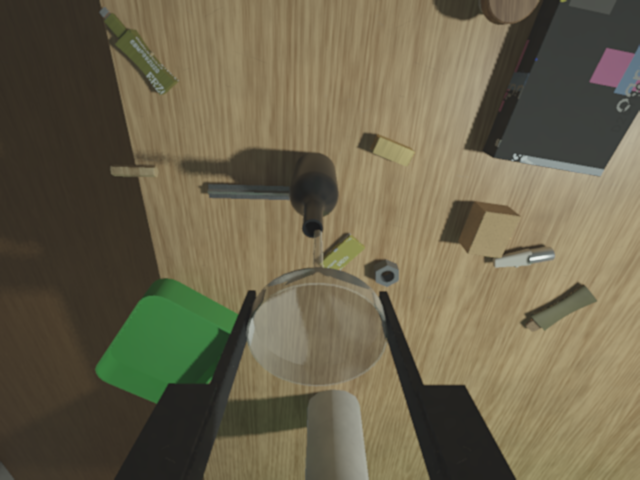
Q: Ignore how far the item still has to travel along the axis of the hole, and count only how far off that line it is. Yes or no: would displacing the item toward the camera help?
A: No
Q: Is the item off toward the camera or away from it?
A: toward
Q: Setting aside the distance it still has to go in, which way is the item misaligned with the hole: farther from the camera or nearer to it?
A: Nearer
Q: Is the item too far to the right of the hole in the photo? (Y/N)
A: Y
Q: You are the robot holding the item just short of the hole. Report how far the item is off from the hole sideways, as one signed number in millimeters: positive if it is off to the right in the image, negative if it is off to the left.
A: +3.6 mm
